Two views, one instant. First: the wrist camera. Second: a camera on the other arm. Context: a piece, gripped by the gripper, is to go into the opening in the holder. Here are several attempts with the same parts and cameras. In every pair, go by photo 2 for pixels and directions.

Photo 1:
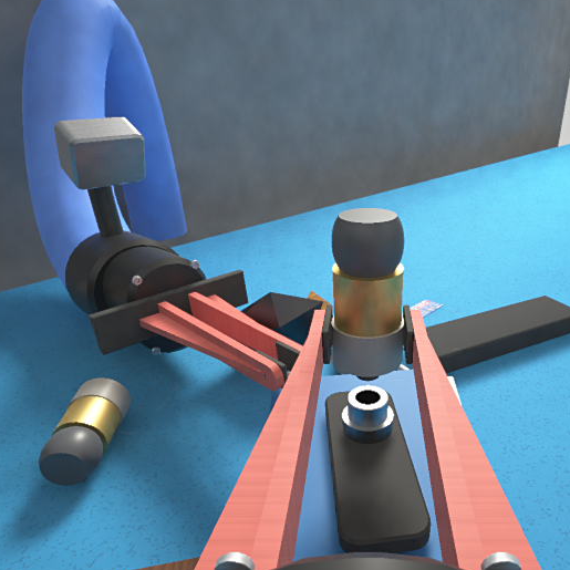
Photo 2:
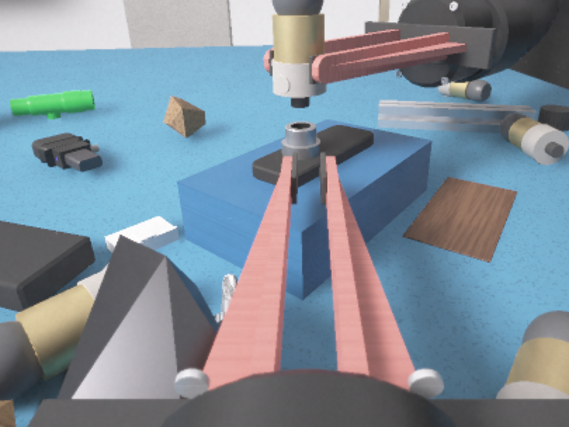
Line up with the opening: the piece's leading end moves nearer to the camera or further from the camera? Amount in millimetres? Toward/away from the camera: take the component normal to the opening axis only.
0.0 mm
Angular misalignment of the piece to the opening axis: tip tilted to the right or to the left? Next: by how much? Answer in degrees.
0°
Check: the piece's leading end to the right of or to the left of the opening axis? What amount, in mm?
0.0 mm
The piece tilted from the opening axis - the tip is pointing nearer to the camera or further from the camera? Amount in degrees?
0°
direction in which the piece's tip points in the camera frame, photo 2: [0.01, 0.92, 0.40]

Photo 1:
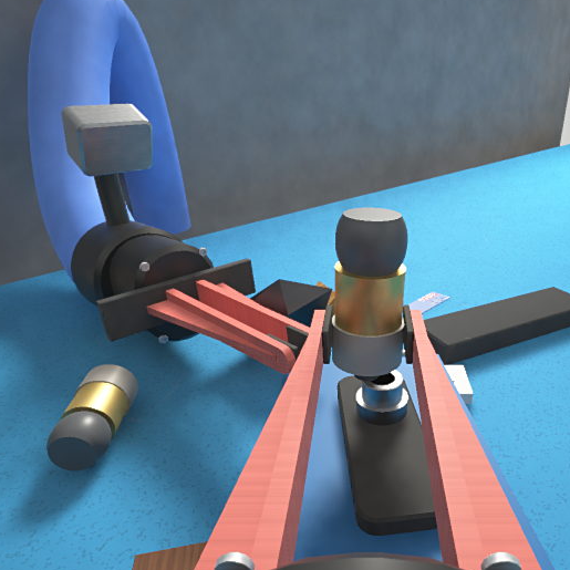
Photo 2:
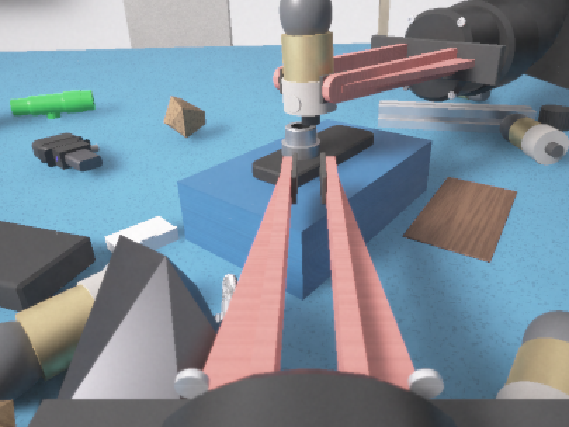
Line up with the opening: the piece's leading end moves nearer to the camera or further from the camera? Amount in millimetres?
further, 3.4 mm
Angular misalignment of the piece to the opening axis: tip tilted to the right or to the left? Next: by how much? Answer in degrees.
right, 2°
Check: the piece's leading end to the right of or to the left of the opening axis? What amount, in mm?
right, 5.1 mm
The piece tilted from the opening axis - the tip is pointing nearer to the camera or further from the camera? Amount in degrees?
nearer, 1°
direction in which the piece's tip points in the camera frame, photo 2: [0.05, 0.92, 0.39]

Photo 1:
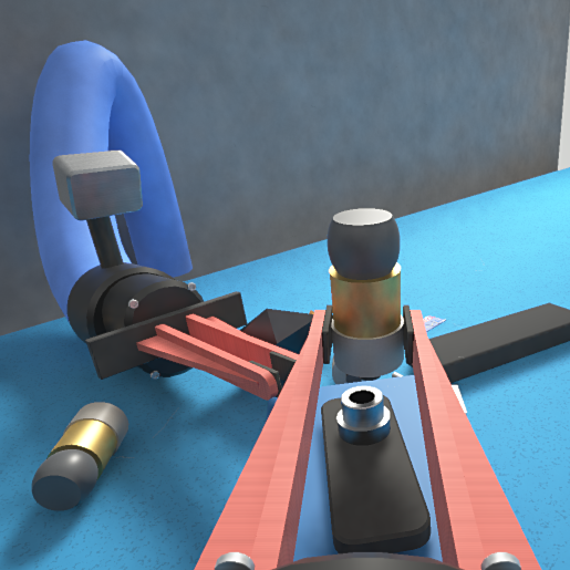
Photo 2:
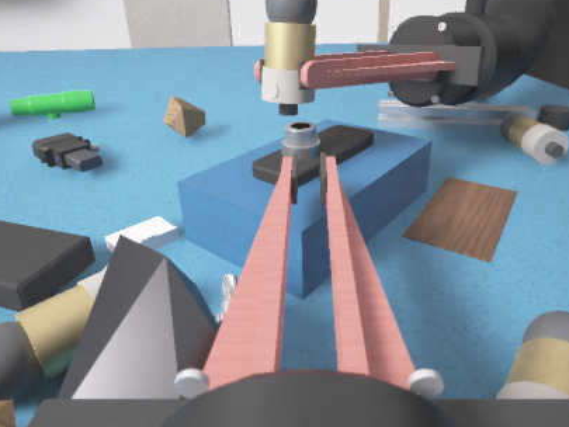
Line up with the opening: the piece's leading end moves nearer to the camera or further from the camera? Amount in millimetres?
further, 1.0 mm
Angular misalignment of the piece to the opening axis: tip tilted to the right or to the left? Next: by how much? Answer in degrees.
left, 3°
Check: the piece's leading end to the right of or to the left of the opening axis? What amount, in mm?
left, 6.0 mm
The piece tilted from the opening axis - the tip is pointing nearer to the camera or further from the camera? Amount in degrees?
nearer, 5°
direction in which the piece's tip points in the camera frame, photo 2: [-0.04, 0.95, 0.32]

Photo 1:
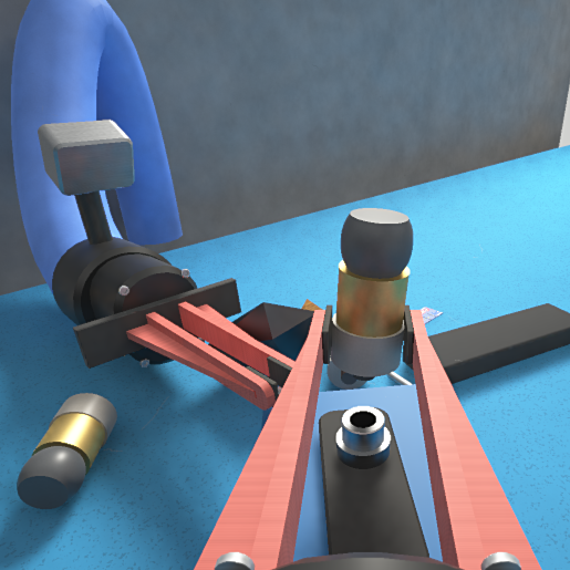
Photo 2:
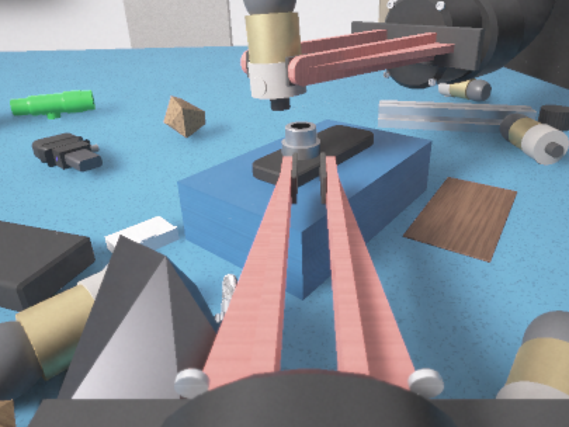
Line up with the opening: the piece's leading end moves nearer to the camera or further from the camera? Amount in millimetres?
further, 8.0 mm
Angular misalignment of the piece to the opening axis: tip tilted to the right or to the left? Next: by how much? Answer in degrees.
right, 3°
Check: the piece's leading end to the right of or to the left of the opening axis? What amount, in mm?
left, 9.3 mm
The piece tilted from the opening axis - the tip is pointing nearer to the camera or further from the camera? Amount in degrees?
nearer, 4°
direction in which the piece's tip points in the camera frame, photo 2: [0.07, 0.94, 0.34]

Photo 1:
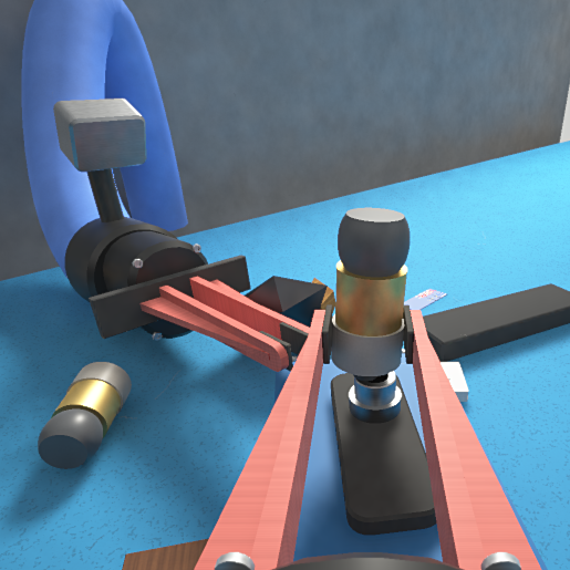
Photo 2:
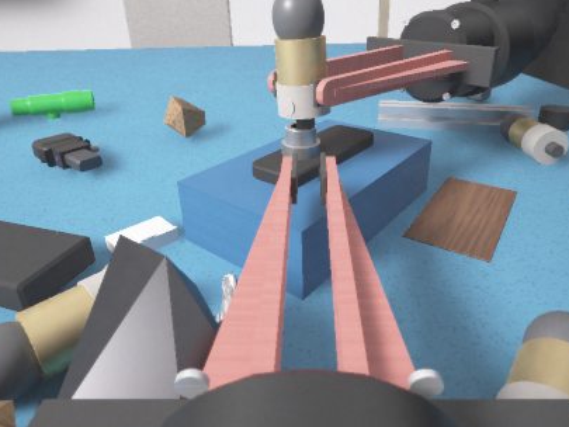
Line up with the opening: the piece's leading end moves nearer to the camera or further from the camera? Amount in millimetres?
further, 2.7 mm
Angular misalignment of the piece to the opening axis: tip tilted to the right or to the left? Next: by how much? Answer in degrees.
right, 3°
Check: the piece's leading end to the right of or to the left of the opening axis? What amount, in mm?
right, 2.6 mm
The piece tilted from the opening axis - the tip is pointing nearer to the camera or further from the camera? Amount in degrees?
nearer, 2°
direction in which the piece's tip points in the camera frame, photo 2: [0.06, 0.93, 0.37]
